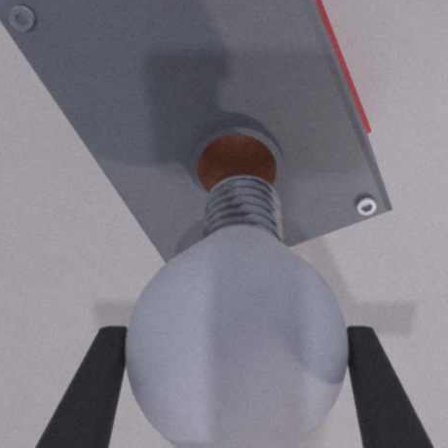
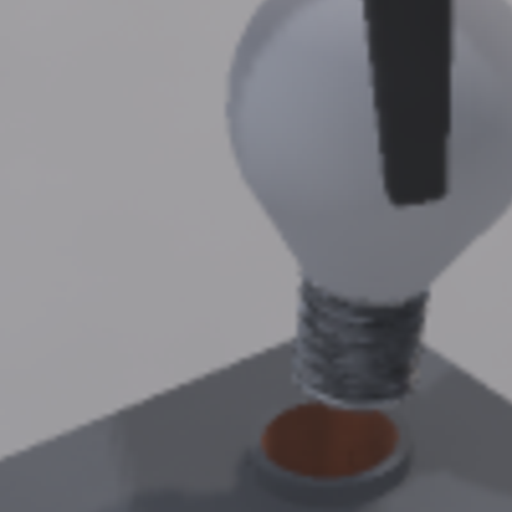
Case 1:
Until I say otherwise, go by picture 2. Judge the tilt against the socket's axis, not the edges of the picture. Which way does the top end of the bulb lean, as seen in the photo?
Right
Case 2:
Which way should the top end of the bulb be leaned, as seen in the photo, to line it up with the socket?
Left
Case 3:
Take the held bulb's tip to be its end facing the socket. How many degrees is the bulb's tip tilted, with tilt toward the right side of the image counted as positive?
-7°
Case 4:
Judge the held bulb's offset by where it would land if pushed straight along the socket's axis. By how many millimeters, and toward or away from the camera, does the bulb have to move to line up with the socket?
2.3 mm toward the camera.
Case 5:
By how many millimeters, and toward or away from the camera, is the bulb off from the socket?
2.3 mm away from the camera.
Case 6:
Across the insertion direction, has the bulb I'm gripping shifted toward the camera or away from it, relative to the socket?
It has shifted away from the camera.
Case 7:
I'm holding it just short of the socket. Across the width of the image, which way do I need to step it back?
To the left.
